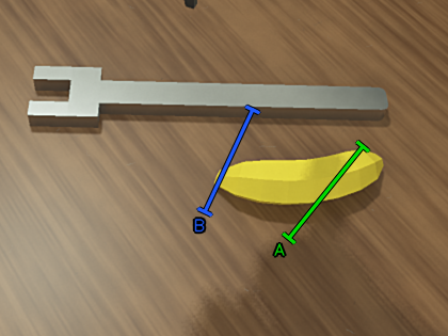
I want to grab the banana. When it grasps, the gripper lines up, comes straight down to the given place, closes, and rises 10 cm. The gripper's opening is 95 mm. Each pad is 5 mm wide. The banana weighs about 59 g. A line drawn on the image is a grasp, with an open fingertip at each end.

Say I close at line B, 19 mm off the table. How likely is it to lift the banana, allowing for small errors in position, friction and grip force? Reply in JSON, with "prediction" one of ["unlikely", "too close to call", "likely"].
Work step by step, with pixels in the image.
Open fingertips: (204, 211) and (252, 109)
Way in: clear.
Between the pads: nothing. They close 3 mm short of it.
Answer: {"prediction": "unlikely"}
